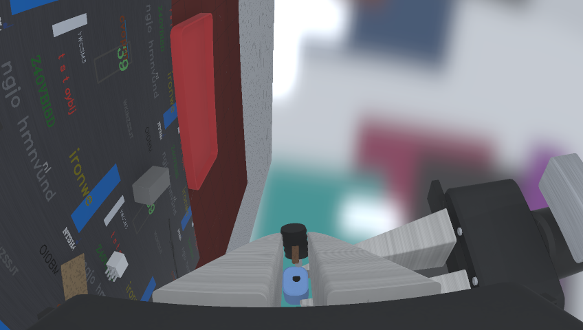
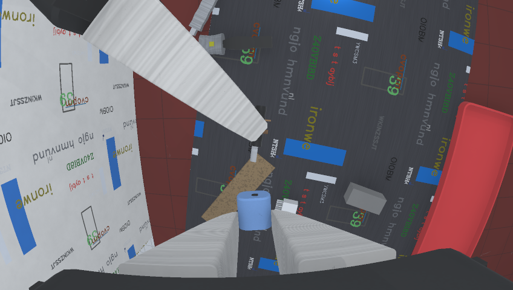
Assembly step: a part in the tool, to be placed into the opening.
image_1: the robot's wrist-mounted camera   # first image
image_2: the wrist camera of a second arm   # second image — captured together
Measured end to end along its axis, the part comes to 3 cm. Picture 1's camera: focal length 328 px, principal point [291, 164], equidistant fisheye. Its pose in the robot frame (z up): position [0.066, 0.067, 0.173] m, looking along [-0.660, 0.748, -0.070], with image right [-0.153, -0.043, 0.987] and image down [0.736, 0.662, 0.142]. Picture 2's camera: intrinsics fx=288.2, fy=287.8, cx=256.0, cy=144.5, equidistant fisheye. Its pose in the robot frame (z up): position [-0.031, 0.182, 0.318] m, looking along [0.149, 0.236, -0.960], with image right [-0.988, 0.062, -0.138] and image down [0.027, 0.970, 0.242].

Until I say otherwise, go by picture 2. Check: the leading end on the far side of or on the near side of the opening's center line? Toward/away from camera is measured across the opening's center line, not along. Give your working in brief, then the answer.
Picture 2: leading end at [253, 161], opening at [255, 194]
Picture 1: leading end at [298, 264], opening at [296, 278]
Let g be the gap along the axis, d the offset away from picture 2's camera, and s the offset to the right in picture 2
s ≈ 0.1 mm
In picture 2 it looks 17.8 mm out along the axis: 0.95 g + 0.32 d = 17.8
In picture 1 it looks 1.8 mm across the axis (right is positive): -1.0 d + 0.06 s = 1.8
Solving: g = 19.3 mm, d = -1.8 mm
Answer: near side
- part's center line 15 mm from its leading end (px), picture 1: [296, 247]
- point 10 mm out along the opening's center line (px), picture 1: [295, 271]
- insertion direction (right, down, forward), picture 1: [0.05, 0.67, 0.74]
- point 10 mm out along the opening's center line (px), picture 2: [254, 177]
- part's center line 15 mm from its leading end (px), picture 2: [257, 133]
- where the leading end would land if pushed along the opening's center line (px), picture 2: [255, 195]
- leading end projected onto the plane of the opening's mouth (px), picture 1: [299, 278]
